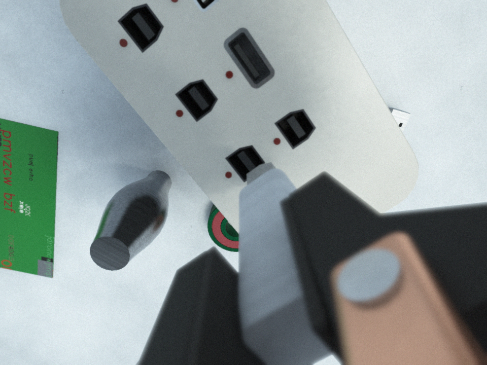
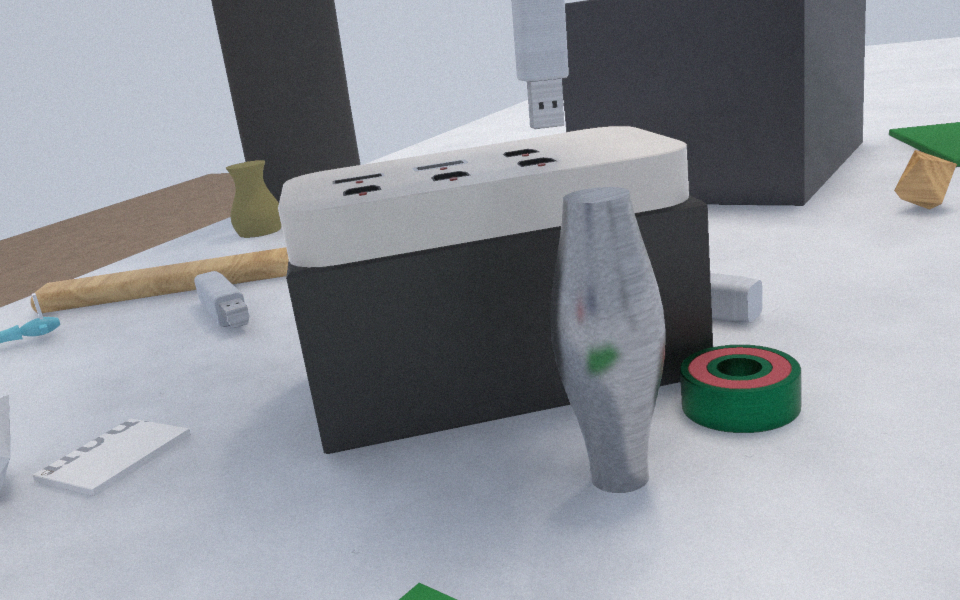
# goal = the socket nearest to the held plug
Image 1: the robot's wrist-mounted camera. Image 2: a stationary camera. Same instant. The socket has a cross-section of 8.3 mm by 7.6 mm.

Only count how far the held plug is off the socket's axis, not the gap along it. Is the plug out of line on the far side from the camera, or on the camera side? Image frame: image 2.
On the far side from the camera, 4.3 mm.
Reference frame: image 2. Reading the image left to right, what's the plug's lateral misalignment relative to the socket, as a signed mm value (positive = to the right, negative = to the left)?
+3.6 mm
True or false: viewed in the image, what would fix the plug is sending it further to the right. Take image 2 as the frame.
False
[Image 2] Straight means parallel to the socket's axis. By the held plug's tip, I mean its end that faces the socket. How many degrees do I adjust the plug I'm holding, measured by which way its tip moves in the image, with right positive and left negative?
2°
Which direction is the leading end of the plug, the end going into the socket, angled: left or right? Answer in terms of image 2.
left
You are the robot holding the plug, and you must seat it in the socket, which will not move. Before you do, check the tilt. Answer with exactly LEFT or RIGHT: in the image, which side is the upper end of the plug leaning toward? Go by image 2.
RIGHT
